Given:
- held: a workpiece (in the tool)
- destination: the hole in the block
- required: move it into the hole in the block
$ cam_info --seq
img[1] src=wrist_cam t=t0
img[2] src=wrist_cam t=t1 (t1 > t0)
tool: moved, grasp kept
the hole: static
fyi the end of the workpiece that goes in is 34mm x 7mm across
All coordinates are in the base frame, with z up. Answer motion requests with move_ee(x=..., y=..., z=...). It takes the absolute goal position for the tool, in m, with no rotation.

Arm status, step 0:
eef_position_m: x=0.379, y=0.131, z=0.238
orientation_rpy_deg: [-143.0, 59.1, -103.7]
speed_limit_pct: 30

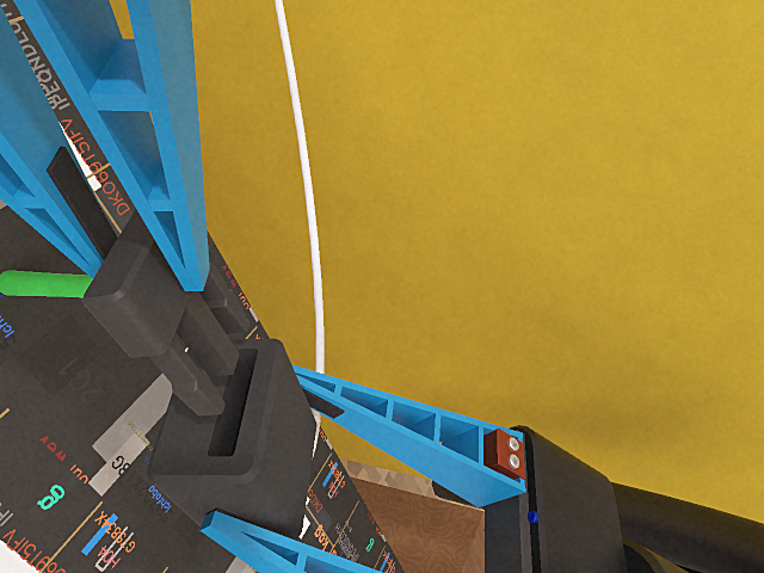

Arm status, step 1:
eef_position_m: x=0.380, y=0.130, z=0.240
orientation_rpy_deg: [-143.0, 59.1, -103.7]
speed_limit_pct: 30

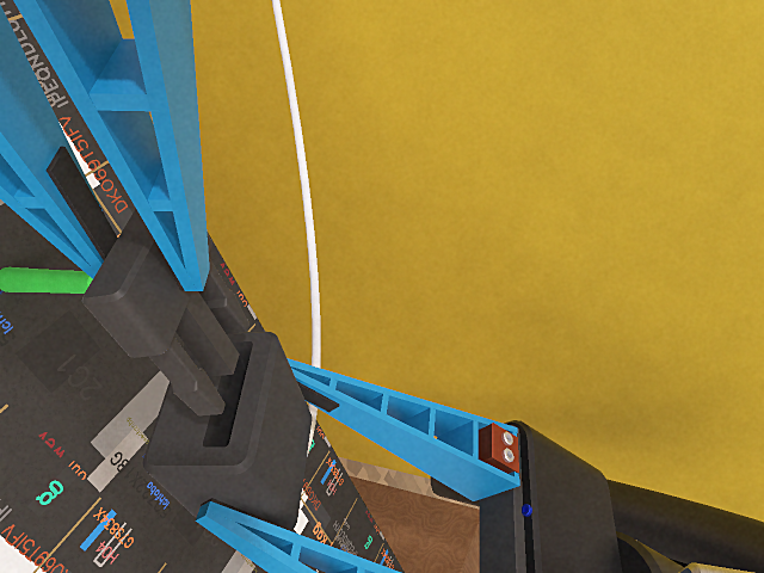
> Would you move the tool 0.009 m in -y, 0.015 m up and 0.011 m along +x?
move_ee(x=0.391, y=0.121, z=0.255)
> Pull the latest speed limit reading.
30%
